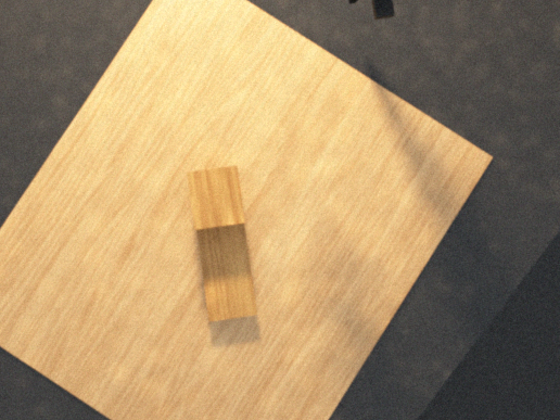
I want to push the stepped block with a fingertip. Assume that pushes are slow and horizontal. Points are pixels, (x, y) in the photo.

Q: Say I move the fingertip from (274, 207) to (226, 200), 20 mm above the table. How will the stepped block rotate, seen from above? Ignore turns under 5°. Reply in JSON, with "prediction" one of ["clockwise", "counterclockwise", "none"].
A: {"prediction": "counterclockwise"}
